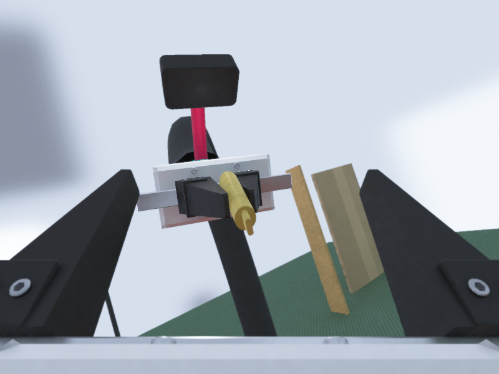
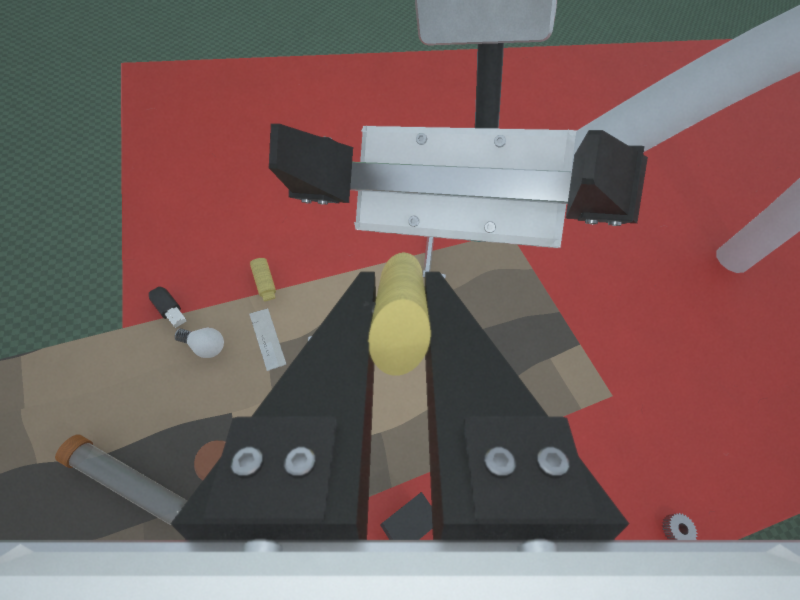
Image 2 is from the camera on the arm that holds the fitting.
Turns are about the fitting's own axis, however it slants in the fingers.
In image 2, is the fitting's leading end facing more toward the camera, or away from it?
Away

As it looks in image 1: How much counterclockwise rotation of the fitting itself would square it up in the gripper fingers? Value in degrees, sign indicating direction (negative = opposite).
-11

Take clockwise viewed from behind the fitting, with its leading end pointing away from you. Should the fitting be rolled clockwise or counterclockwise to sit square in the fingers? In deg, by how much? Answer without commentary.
11° counterclockwise
